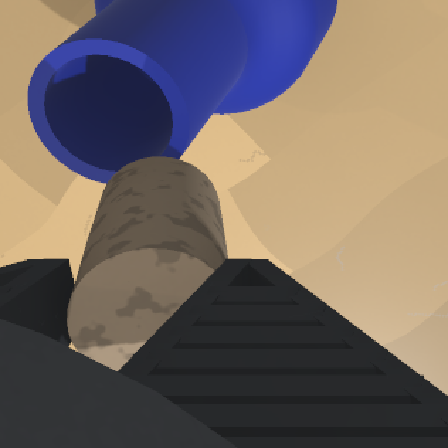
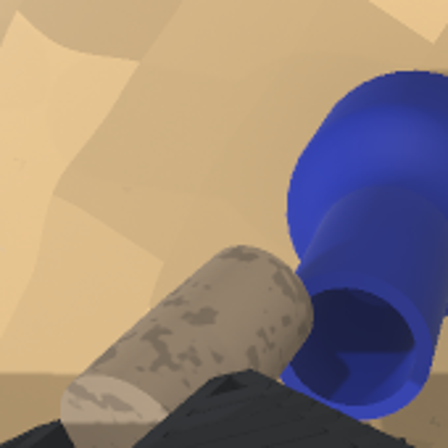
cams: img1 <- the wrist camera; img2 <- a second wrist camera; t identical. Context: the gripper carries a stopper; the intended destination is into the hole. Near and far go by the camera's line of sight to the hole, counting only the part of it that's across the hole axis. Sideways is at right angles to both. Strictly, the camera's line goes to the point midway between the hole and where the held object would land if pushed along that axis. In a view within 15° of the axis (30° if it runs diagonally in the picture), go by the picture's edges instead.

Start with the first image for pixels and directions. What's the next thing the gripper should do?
Tilt the stopper's back end 11° to the left and 13° further from the camera, pivoting on its leading end. Move the stopper 11.4 mm to the left and 3.5 mm nearer to the camera. Then guide it straight in.
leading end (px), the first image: [161, 208]
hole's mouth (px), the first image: [108, 114]
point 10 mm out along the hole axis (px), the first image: [75, 149]
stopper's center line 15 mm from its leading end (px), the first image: [156, 266]
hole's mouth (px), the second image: [349, 348]
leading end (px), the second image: [258, 300]
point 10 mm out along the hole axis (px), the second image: [333, 392]
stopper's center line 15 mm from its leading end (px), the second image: [187, 377]
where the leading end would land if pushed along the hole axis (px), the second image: [268, 282]
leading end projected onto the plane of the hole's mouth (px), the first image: [173, 191]
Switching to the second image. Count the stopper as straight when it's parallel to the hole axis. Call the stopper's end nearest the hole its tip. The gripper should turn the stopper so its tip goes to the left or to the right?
So the tip goes to the left.
